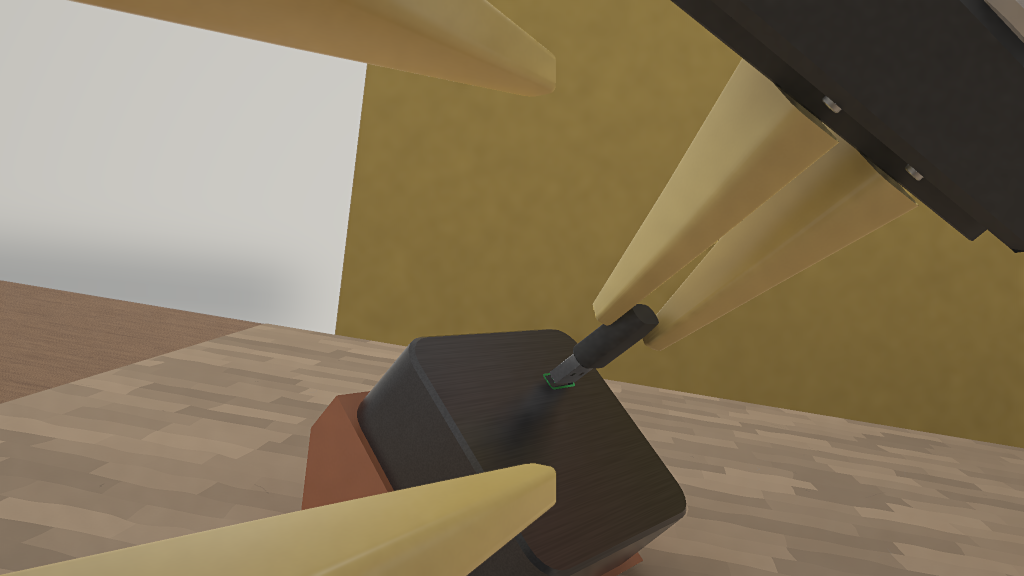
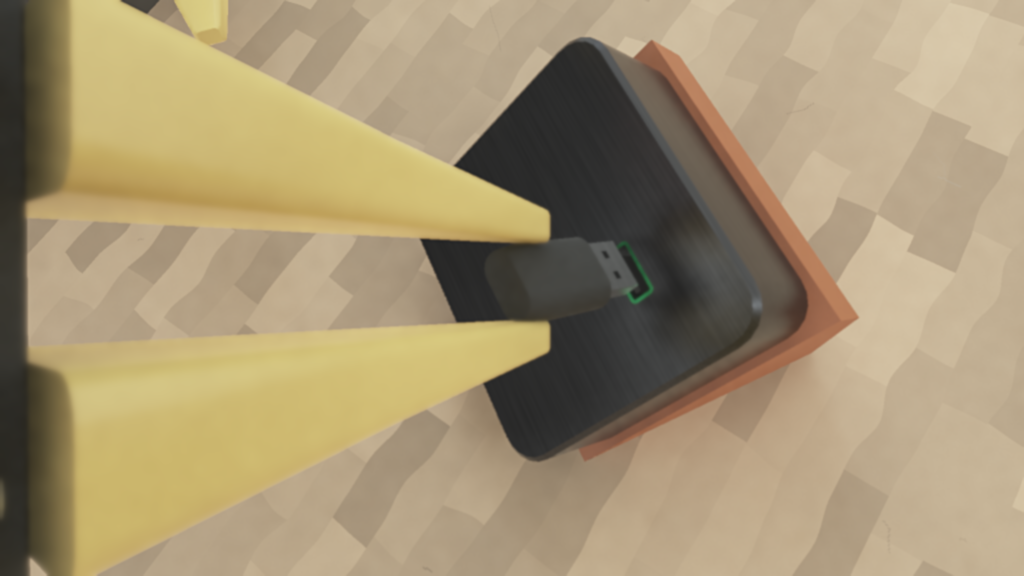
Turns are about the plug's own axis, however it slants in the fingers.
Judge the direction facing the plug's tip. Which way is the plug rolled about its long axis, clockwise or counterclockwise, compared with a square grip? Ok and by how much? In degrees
31° clockwise
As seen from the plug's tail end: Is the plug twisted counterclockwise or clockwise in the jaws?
Counterclockwise
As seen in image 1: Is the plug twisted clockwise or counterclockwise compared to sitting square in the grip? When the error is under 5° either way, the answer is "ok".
Counterclockwise
